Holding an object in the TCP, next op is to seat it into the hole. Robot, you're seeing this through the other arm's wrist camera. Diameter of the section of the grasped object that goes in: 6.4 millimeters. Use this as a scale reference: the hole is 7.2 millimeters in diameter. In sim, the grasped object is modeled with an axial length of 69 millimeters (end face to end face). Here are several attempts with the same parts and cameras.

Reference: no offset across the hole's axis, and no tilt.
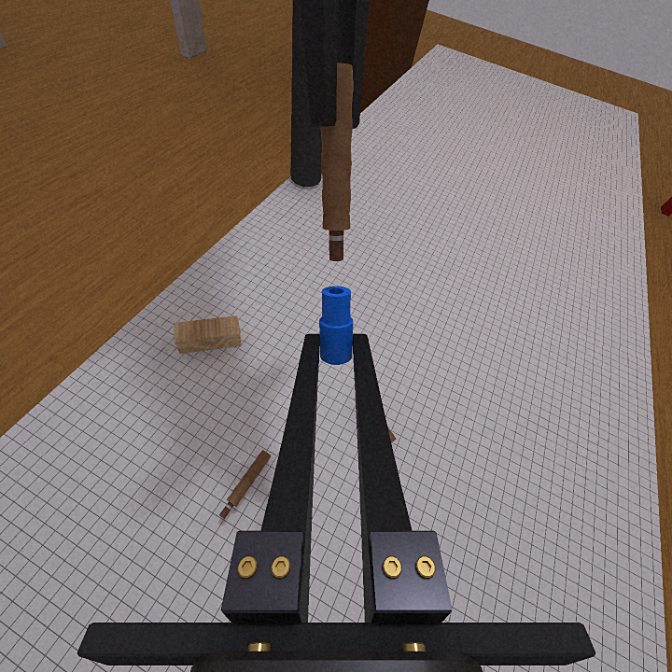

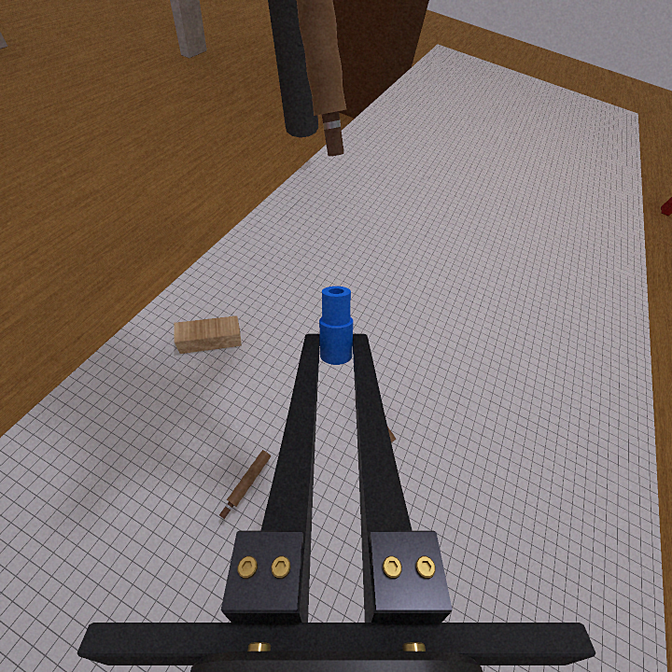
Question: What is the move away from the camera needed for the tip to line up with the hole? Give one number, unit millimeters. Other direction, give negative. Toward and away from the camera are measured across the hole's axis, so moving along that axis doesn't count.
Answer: 2.1
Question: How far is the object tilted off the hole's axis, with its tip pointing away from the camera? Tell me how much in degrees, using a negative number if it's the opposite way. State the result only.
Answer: 5
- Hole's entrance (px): (336, 291)
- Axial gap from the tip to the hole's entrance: 56.7 mm

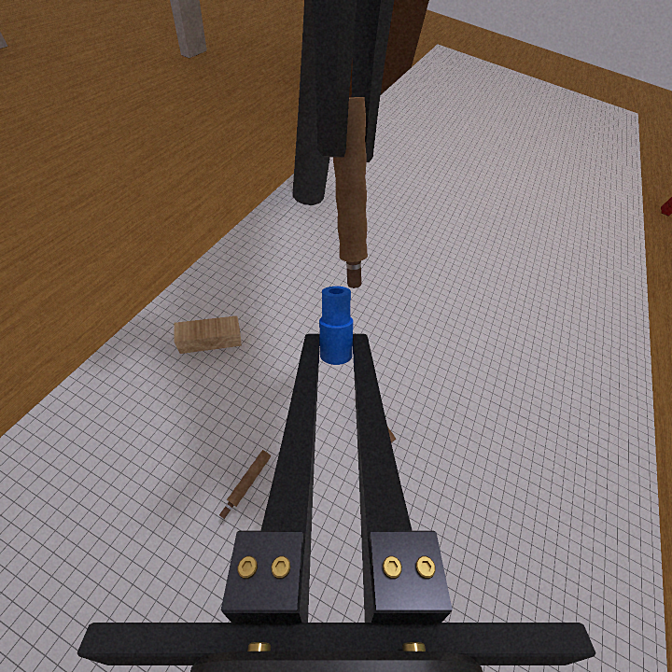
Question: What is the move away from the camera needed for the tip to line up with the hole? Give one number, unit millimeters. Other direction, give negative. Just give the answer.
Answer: 5.1
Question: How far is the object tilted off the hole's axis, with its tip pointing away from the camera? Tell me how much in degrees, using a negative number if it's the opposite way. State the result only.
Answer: 8
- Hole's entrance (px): (336, 291)
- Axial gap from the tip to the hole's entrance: 5.0 mm

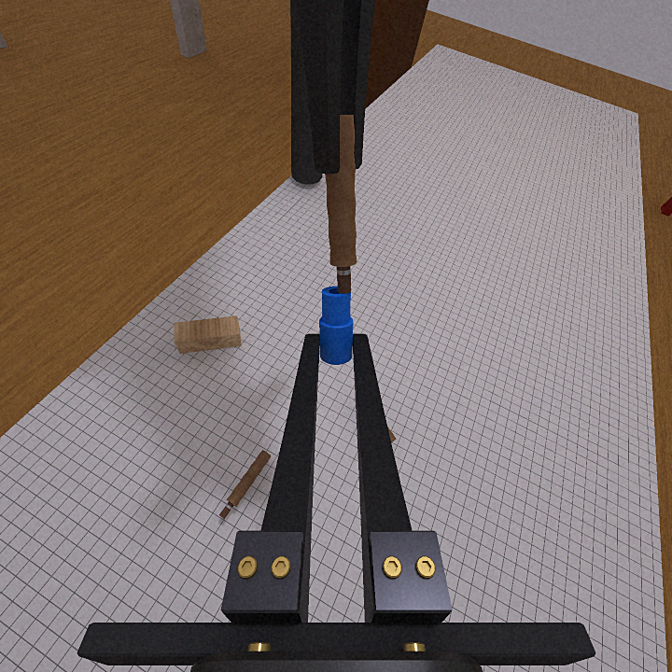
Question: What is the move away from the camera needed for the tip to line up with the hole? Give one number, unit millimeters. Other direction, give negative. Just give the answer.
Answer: 0.9
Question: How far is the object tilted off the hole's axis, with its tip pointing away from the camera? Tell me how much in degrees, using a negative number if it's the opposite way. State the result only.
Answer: 1
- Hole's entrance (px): (336, 291)
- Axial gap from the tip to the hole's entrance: 0.3 mm
